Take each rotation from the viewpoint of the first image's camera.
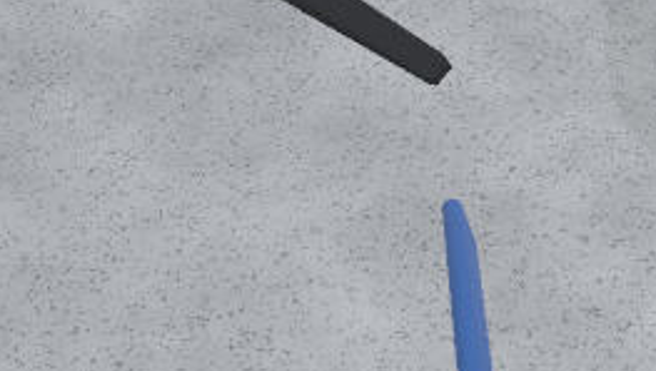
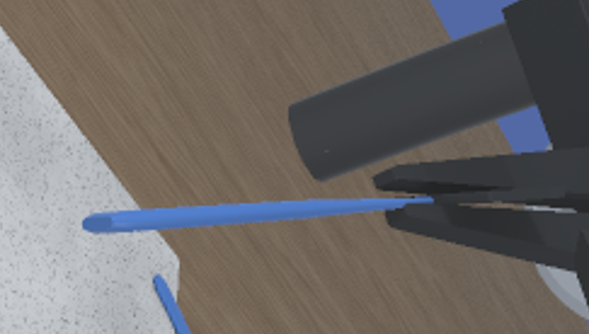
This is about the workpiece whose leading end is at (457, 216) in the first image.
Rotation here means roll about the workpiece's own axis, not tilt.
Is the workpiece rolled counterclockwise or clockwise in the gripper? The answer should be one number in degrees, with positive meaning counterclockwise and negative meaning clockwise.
18
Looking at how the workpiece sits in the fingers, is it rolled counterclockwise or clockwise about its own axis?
counterclockwise
